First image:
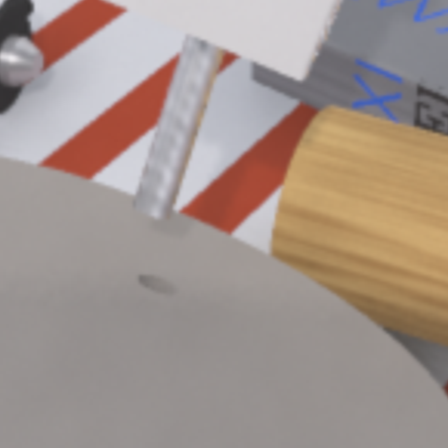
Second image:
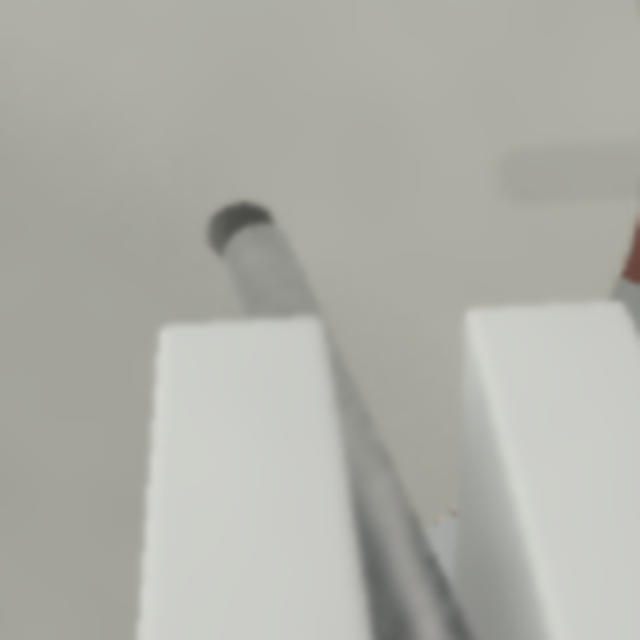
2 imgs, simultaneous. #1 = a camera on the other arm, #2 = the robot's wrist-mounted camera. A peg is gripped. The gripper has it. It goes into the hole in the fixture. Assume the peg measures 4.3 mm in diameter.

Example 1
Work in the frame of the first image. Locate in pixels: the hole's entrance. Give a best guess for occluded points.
[157, 284]

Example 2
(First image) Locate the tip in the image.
[151, 211]

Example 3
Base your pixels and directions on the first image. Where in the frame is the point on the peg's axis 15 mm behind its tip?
[194, 76]

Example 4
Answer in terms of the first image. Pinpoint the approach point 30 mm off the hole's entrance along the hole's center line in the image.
[255, 24]

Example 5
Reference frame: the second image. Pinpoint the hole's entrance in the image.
[241, 232]

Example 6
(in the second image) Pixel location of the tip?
[258, 255]

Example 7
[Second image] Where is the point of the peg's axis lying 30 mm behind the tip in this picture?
[407, 605]

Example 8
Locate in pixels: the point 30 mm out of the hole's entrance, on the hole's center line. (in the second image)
[310, 580]

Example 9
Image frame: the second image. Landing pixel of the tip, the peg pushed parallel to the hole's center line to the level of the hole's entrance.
[244, 188]

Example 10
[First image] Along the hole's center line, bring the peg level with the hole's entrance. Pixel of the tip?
[129, 272]

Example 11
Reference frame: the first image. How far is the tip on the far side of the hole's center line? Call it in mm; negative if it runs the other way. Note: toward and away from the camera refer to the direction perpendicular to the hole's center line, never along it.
0

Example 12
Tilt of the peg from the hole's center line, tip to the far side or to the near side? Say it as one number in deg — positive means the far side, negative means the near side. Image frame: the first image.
-6

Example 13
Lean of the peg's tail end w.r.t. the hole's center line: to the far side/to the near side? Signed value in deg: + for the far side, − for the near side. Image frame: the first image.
6

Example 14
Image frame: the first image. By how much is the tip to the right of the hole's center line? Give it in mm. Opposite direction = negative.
-3

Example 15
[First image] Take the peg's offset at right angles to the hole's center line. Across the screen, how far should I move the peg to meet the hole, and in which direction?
3 mm to the right
